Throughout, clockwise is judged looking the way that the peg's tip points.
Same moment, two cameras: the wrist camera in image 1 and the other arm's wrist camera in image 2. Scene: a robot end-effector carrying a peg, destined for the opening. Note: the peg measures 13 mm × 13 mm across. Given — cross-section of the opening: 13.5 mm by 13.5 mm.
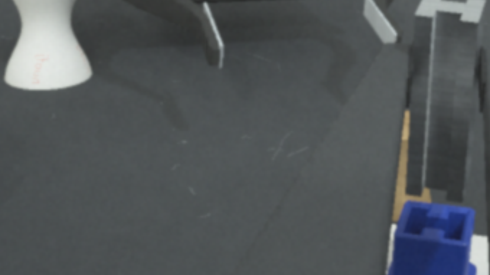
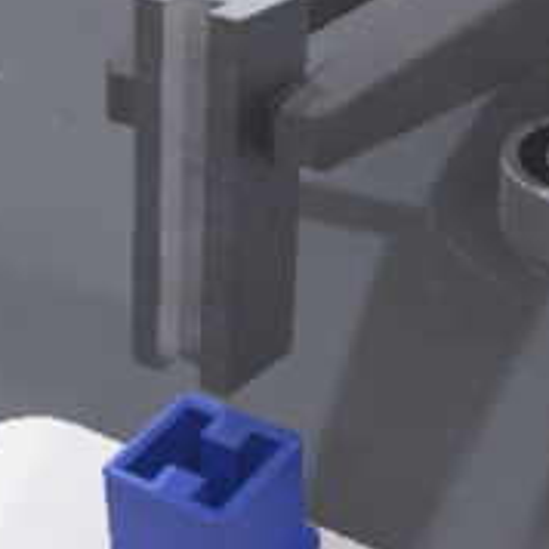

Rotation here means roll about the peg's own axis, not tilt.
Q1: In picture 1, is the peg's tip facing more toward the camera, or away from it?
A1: away
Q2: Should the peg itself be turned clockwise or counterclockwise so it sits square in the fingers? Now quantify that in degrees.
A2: 8° counterclockwise
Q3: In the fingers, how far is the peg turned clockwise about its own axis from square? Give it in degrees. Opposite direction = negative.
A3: 8
